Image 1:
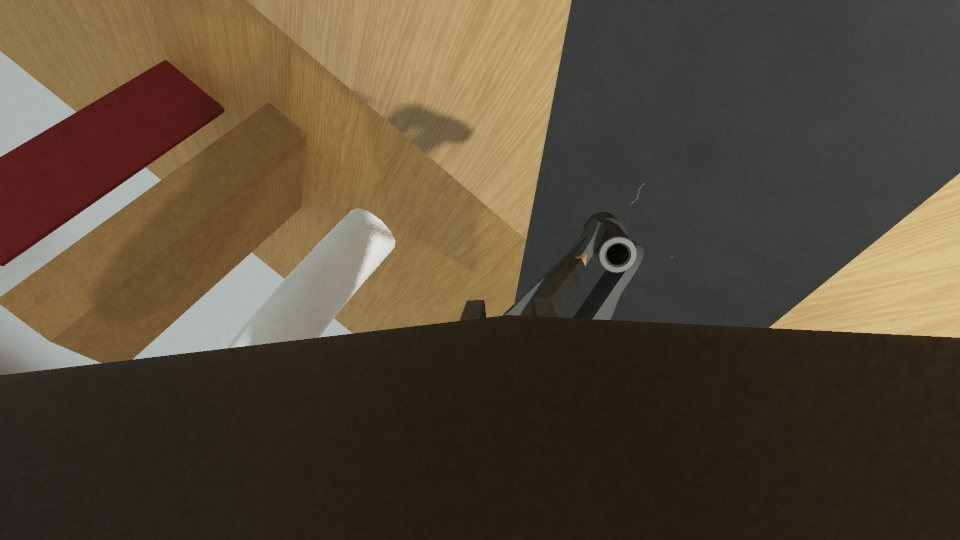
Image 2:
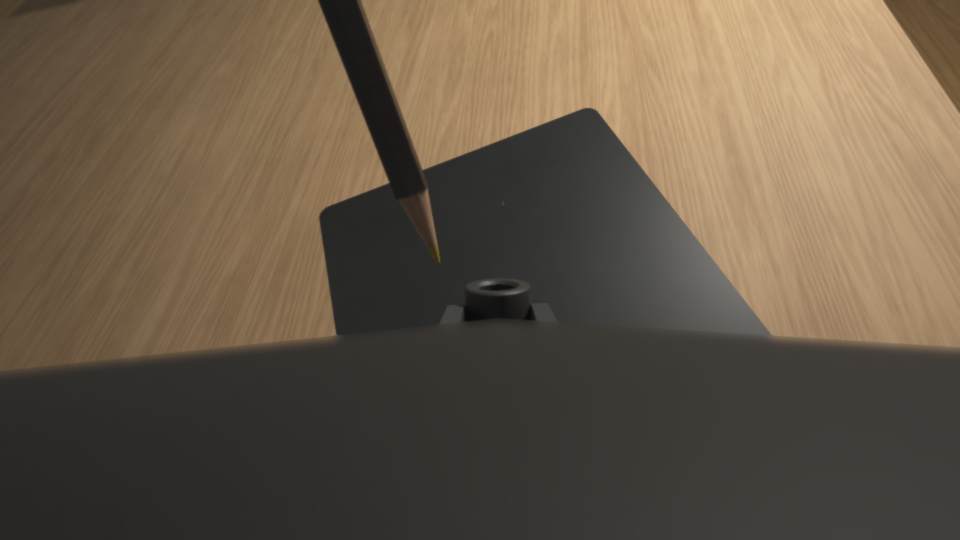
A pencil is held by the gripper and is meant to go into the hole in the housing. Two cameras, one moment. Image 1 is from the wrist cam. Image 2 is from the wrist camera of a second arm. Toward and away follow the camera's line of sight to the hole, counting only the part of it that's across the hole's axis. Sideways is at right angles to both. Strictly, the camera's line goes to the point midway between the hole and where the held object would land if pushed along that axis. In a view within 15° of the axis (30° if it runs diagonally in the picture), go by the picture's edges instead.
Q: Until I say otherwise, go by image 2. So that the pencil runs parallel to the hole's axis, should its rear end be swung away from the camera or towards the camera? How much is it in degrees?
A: away, 9°
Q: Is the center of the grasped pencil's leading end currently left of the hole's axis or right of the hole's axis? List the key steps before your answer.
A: Leading end at [438, 262], hole at [497, 285]
Gap along the axis ≈ 6.6 mm
Pushed straight in, it lands at [440, 292]
Its miss has a component of 57.3 px left
Scale that way ≈ 4.44 px/mm
Offset = 57.3 / 4.44 = 12.9 mm
Answer: left
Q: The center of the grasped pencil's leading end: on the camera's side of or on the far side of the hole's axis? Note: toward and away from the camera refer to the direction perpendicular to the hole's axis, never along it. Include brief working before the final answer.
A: Image 2: leading end at [438, 262], hole at [497, 285]
Image 1: leading end at [585, 254], hole at [617, 255]
Let g be the gap along the axis, d the offset away from image 2's camera, and s the offset to the right in image 2
s ≈ -12.9 mm
In image 2 it looks 5.2 mm out along the axis: 0.97 g + 0.23 d + 0.01 s = 5.2
In image 1 it looks -10.1 mm across the axis (right is positive): 0.87 d + 0.49 s = -10.1
Solving: g = 6.5 mm, d = -4.3 mm
Answer: camera's side
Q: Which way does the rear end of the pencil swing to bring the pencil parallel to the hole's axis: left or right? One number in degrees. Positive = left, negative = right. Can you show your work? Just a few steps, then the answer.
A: Leading end at [438, 262]
30 mm back along its center line: [387, 126]
If it were straight, that would be at [431, 119]
The difference has a component of 42.2 px left
At about 5.0 px/mm, that's 42.2 / 5.0 = 8.4 mm
Its rear end leans asin(8.4 / 30) = 16° that way, so its leading end points right
Answer: -16
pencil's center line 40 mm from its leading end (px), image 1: [558, 289]
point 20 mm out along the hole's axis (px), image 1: [627, 270]
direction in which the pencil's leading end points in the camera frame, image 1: [0.40, -0.30, 0.87]
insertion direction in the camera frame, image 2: [0.03, 0.98, 0.21]
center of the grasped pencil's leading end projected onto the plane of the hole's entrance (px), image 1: [583, 250]
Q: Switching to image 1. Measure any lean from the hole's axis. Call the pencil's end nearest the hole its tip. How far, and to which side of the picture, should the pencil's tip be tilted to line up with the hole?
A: 16° to the left
